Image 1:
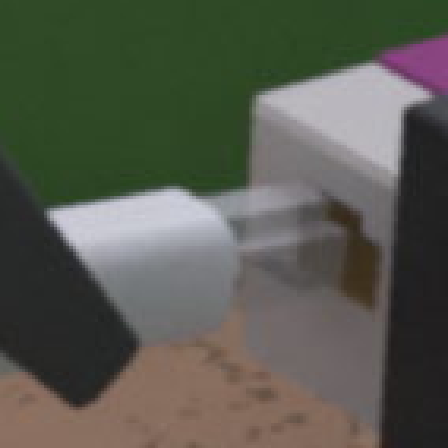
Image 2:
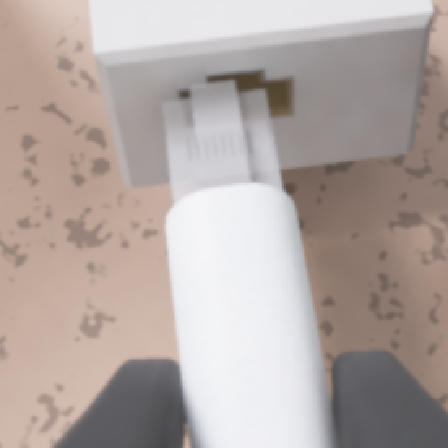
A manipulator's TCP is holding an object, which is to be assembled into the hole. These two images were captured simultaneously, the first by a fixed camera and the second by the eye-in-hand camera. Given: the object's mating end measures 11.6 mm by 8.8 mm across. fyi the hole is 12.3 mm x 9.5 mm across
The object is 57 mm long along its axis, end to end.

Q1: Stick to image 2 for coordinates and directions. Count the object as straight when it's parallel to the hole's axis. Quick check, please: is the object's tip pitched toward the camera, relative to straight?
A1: No
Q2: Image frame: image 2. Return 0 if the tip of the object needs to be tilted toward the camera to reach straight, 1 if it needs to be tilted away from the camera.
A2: 0
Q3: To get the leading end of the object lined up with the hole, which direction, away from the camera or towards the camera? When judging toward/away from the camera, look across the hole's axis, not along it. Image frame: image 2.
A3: away
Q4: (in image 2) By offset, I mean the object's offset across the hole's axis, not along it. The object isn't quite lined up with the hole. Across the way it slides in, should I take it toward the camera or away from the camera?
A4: away
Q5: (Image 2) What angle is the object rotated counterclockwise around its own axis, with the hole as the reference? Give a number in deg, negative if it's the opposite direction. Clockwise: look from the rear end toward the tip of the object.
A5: 0
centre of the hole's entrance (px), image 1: (338, 258)
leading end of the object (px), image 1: (308, 240)
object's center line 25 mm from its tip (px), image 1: (114, 277)
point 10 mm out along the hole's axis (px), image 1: (261, 281)
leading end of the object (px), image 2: (215, 112)
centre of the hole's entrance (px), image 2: (237, 103)
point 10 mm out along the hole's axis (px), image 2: (248, 177)
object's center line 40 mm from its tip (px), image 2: (261, 436)
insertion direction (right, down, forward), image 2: [-0.13, -0.85, 0.51]
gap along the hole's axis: 1.7 mm
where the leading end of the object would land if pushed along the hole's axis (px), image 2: (213, 100)
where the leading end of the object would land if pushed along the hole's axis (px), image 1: (321, 236)
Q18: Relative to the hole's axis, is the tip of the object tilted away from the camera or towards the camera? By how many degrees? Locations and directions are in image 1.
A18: away, 3°
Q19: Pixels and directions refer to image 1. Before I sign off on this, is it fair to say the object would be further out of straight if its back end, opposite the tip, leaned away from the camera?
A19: No
